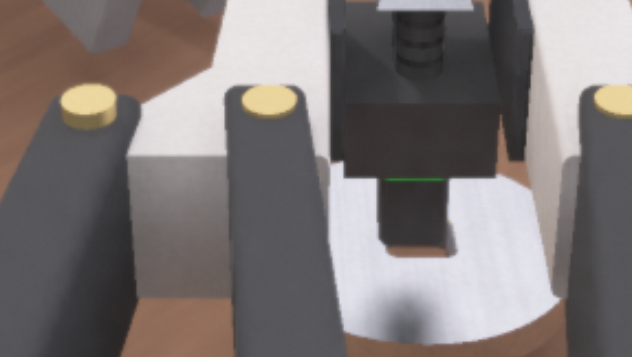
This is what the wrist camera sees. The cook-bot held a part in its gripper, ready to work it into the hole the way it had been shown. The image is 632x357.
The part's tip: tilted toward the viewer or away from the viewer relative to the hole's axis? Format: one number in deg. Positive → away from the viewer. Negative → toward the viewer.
4
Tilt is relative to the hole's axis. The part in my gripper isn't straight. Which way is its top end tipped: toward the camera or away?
Toward the camera.
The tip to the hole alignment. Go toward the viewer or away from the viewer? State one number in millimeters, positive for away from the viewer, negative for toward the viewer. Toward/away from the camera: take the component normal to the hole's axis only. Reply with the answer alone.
6.7
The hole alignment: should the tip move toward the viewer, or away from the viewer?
Away
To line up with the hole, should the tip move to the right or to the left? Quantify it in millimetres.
Right, 1.1 mm
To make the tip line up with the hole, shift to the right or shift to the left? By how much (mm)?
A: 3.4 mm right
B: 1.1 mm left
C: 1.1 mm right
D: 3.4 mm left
C
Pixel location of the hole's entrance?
(419, 236)
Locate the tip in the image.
(411, 225)
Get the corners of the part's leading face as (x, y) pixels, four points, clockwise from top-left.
(376, 204), (443, 204), (447, 247), (378, 247)
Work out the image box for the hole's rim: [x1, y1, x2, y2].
[383, 217, 457, 257]
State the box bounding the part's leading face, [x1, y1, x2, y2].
[376, 204, 447, 247]
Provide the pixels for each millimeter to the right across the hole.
8.3
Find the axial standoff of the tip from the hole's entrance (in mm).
6.0 mm
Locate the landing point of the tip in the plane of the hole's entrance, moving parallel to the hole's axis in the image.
(408, 268)
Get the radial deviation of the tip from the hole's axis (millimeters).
6.8 mm
